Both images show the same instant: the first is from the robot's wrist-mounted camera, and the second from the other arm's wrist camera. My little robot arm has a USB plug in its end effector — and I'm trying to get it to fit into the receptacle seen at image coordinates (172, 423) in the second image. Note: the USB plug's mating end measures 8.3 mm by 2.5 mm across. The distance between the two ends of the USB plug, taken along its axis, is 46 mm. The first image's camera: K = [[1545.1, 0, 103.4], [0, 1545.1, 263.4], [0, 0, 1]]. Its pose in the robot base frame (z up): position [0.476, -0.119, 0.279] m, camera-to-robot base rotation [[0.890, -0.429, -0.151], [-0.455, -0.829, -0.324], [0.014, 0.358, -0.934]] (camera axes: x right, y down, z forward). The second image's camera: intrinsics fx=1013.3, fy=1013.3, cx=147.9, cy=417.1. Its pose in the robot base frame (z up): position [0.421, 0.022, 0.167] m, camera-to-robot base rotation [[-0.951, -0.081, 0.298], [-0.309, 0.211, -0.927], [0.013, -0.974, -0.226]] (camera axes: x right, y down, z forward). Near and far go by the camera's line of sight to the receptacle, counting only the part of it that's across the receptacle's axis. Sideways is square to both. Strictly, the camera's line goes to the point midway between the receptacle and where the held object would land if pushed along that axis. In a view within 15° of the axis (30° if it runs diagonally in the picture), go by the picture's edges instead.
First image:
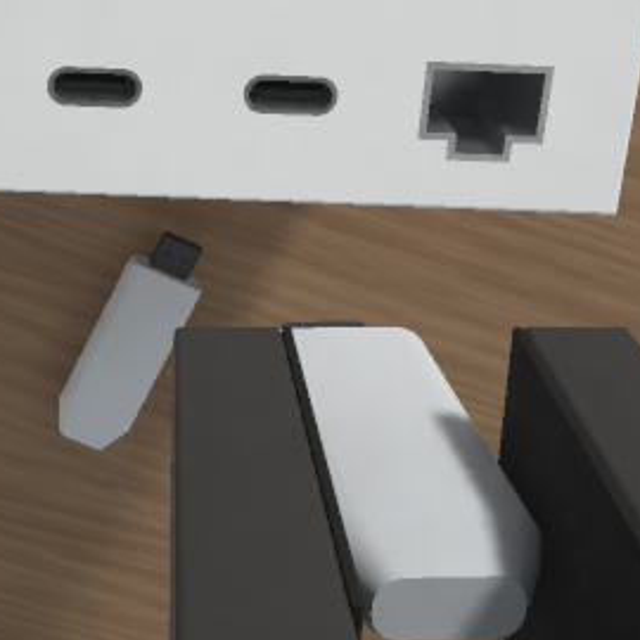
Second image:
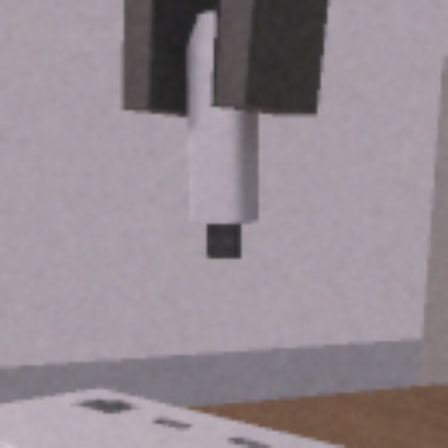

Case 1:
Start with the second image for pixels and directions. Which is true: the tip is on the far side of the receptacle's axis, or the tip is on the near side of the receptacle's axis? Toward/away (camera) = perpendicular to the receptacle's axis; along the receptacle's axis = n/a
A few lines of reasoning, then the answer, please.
The second image: tip at (223, 258), receptacle at (172, 423)
The first image: tip at (322, 333), receptacle at (290, 95)
Let g be the gap along the axis, d the offset away from the second image's camera, and s the offset to the right in the second image
s ≈ 9.5 mm
In the second image it looks 33.4 mm out along the axis: 0.97 g + 0.23 d - 0.01 s = 33.4
In the first image it looks 20.3 mm out along the axis: 0.29 g + 0.93 d + 0.24 s = 20.3
Solving: g = 32.3 mm, d = 9.3 mm
Answer: Far side
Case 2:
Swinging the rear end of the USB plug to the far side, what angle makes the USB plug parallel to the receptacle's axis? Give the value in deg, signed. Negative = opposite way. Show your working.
If it were straight, the USB plug would be seen about 86° from end-on
It's seen about 85° from end-on
Its rear end leans 86 - 85 = 1° to the near side, so its tip points to the far side
Answer: +1
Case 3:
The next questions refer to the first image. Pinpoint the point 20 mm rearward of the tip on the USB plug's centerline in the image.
(365, 428)
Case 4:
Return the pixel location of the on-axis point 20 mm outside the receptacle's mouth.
(317, 149)
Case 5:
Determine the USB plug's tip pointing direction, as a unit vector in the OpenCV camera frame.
[-0.03, -0.32, 0.95]
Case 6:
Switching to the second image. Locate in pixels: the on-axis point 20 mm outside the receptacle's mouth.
(173, 323)
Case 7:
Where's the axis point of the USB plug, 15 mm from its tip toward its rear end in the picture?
(222, 181)
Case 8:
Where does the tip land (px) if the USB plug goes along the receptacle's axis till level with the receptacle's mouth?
(219, 414)
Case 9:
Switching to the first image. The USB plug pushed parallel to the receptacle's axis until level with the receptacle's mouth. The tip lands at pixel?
(279, 215)
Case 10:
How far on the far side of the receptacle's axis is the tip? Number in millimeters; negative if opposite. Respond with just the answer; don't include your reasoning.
+12.0
